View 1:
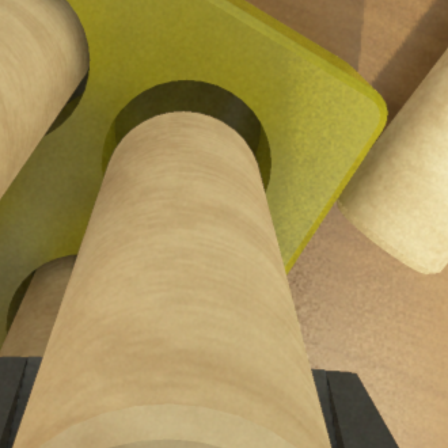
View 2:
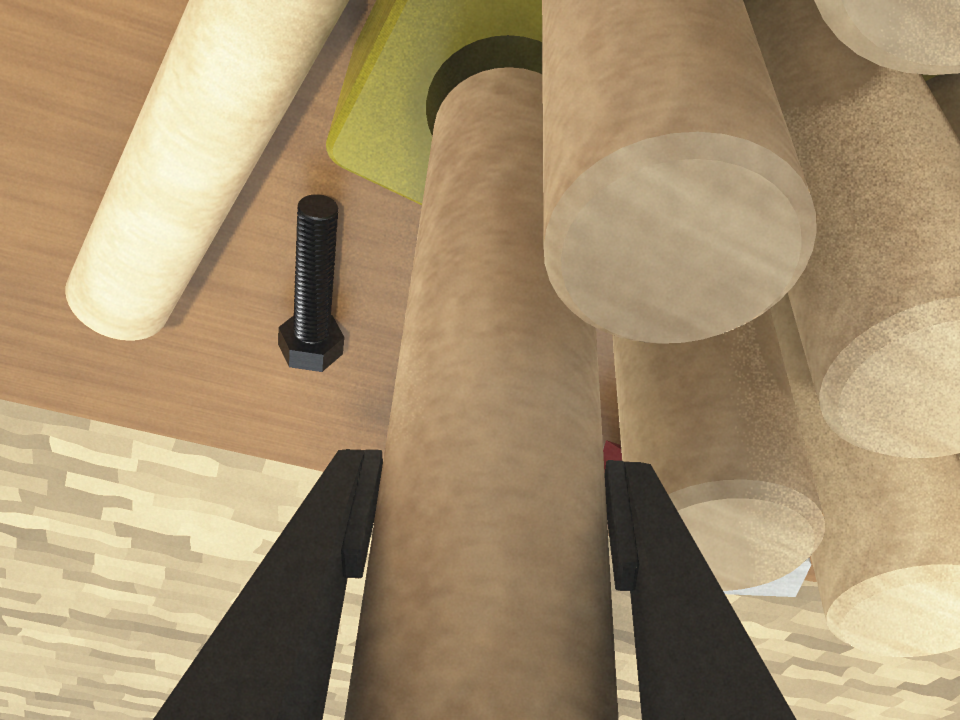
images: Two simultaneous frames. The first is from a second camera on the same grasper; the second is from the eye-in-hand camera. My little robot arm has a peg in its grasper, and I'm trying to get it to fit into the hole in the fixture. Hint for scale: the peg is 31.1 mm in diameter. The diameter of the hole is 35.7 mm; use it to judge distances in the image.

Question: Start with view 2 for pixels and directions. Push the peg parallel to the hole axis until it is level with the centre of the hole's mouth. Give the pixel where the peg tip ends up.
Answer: (510, 105)
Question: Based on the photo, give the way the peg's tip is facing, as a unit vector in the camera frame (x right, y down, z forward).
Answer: [0.05, -0.72, 0.69]
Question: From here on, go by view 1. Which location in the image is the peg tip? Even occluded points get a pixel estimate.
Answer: (182, 186)
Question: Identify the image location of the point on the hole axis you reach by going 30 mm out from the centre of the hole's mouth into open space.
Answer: (184, 202)
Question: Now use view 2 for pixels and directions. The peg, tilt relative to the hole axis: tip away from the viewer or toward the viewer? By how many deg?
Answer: 0 deg
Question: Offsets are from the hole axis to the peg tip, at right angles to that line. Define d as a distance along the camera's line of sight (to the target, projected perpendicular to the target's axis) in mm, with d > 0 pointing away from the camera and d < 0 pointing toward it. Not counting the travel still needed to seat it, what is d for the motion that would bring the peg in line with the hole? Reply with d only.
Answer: 2.0
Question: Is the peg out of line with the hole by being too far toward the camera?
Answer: Yes
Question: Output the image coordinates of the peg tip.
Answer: (509, 131)
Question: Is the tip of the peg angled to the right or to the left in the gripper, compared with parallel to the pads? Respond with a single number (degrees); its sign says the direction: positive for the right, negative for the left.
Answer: 0
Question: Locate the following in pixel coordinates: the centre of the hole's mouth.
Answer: (507, 113)
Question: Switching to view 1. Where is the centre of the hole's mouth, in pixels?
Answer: (186, 165)
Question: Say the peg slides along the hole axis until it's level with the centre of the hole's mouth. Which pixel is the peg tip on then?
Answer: (183, 174)
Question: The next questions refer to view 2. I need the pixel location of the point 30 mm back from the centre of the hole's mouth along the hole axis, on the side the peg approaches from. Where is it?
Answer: (504, 195)
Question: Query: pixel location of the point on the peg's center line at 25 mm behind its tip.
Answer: (505, 204)
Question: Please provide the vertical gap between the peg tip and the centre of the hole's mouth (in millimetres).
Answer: 10.6 mm
